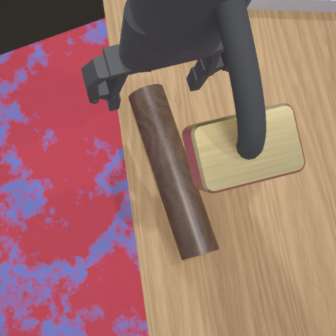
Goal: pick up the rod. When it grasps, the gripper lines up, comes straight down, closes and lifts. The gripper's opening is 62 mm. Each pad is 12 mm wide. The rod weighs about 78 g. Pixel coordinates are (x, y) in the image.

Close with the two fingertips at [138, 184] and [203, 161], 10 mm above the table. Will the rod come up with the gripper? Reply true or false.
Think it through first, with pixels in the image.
Way in: clear.
The fingers overlap it by 23 mm from their tips.
Width at the pads: 33 mm
Once gripped, the pads press on it head-on.
Weight: about 78 g
Center of mass: [171, 170], 1 mm horizontally from the middle of where it's gripped
The pads can hold that.
Answer: true
